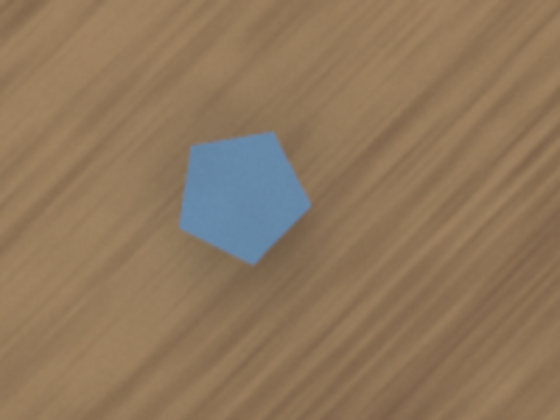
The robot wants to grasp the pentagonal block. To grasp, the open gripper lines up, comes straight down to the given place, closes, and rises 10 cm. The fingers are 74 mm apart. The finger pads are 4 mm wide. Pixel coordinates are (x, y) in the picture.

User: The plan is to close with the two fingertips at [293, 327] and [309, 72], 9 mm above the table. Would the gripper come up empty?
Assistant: Yes
